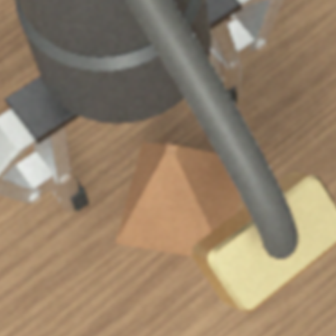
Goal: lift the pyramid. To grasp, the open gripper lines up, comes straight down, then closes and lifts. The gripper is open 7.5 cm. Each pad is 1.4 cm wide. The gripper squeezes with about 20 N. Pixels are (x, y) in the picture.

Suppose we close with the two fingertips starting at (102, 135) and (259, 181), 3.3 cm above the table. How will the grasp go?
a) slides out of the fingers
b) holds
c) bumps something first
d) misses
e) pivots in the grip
b
